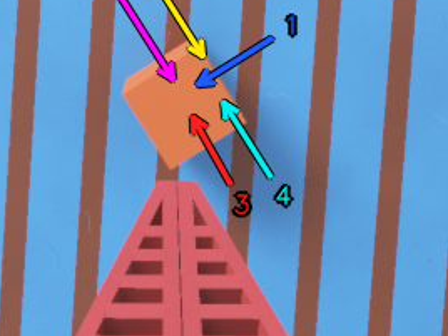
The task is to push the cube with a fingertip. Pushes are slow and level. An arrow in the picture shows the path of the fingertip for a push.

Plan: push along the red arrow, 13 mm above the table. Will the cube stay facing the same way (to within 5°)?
Yes.
